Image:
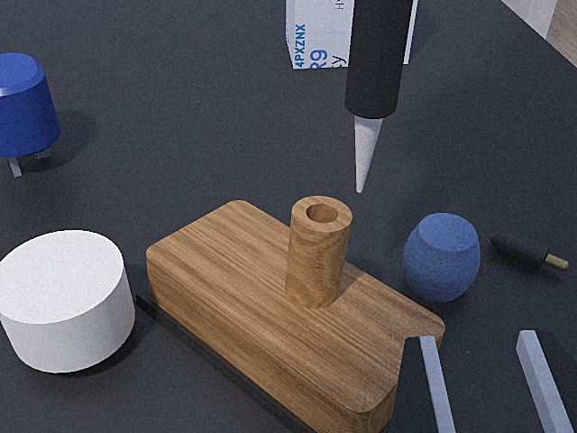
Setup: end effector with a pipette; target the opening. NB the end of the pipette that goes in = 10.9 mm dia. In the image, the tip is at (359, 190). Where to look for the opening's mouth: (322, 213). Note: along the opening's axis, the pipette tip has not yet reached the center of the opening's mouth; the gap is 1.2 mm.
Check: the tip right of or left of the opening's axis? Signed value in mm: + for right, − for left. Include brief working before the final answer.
Tip at (359, 190), opening at (322, 213)
Gap along the axis ≈ 1.2 mm
Pushed straight in, it lands at (358, 193)
Its miss has a component of 33.5 px right
Scale that way ≈ 2.65 px/mm
Offset = 33.5 / 2.65 = 12.6 mm
Answer: 12.6

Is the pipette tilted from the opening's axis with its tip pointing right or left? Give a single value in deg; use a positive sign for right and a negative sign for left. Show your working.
Tip at (359, 190)
50 mm back along its center line: (374, 68)
If it were straight, that would be at (380, 68)
The difference has a component of 5.8 px left
At about 2.99 px/mm, that's 5.8 / 2.99 = 1.9 mm
Its rear end leans asin(1.9 / 50) = 2° that way, so its tip points right
Answer: 2

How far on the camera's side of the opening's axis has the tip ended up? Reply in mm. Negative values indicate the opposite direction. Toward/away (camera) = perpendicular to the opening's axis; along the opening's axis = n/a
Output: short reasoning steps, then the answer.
Tip at (359, 190), opening at (322, 213)
Gap along the axis ≈ 1.2 mm
Pushed straight in, it lands at (358, 193)
Its miss has a component of 24.9 px away from the camera
Scale that way ≈ 1.52 px/mm
Offset = 24.9 / 1.52 = 16.4 mm
Answer: -16.4
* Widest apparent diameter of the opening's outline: 32 px
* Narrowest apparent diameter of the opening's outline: 19 px
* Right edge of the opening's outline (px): (338, 215)
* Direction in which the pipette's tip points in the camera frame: [-0.03, 0.79, 0.61]
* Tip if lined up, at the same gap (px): (322, 210)
